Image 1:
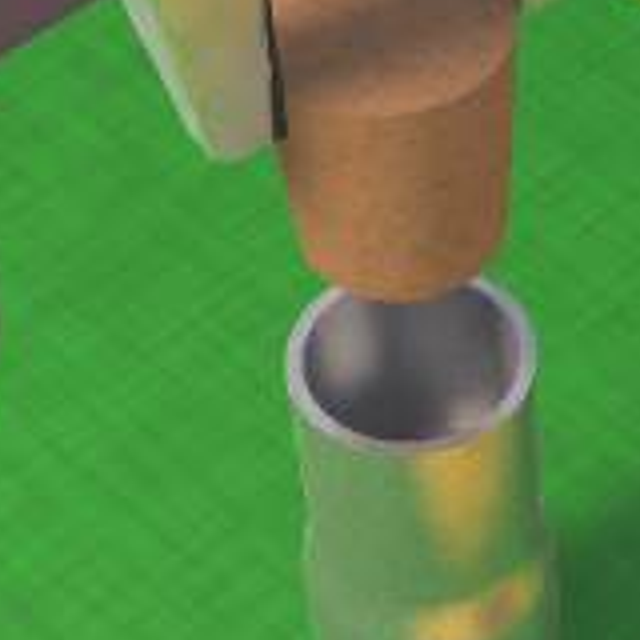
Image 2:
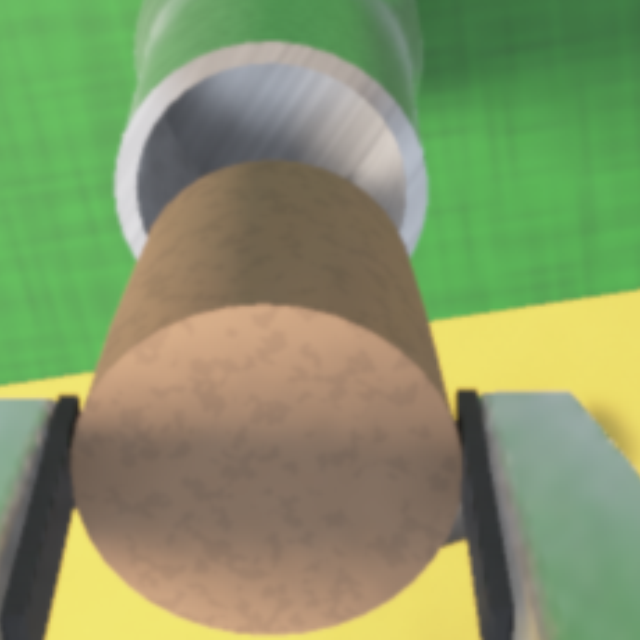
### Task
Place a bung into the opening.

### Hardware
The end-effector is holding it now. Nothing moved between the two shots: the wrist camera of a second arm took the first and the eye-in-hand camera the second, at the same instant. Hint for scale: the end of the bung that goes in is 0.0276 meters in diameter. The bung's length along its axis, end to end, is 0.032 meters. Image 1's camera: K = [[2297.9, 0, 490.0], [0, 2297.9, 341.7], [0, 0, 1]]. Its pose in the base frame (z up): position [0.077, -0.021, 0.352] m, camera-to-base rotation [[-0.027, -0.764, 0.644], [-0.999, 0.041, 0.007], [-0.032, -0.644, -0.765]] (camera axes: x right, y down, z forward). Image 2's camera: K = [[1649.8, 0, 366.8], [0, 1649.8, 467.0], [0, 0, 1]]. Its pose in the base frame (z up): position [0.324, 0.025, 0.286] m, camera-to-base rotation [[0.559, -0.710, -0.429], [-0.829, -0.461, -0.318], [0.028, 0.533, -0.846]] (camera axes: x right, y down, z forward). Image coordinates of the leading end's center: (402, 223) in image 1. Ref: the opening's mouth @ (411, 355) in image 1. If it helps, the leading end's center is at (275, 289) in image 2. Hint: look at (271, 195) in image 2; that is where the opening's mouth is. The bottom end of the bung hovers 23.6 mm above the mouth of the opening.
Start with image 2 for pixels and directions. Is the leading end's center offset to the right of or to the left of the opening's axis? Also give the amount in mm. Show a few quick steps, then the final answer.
Leading end at (275, 289), opening at (271, 195)
Gap along the axis ≈ 23.6 mm
Pushed straight in, it lands at (280, 188)
Its miss has a component of 8.0 px to the right
Scale that way ≈ 9.7 px/mm
Offset = 8.0 / 9.7 = 0.8 mm
Answer: right, 0.8 mm

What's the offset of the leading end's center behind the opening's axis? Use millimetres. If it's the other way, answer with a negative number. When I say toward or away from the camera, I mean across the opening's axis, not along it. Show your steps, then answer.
Image 2: leading end at (275, 289), opening at (271, 195)
Image 1: leading end at (402, 223), opening at (411, 355)
Let g be the gap along the axis, d the offset away from image 2's camera, and s the offset to the right in image 2
s ≈ 0.8 mm
In image 2 it looks 8.5 mm out along the axis: 0.39 g + 0.92 d - 0.01 s = 8.5
In image 1 it looks 16.0 mm out along the axis: 0.64 g - 0.69 d + 0.34 s = 16.0
Solving: g = 23.7 mm, d = -0.8 mm
Answer: -0.8

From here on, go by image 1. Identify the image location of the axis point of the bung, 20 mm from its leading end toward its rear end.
(391, 102)

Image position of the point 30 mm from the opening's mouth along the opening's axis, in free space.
(396, 192)

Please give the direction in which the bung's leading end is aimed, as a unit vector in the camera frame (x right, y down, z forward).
[0.03, 0.64, 0.76]

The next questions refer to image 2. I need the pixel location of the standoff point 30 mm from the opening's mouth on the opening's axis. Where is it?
(264, 329)

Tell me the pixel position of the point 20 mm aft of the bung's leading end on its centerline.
(271, 399)

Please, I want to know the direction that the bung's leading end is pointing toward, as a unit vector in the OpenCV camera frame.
[-0.03, -0.53, 0.85]

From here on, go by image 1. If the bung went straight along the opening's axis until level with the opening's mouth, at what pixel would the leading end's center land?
(413, 349)

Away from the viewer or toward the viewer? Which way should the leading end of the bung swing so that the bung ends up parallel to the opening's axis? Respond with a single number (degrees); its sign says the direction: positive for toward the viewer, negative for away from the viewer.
0
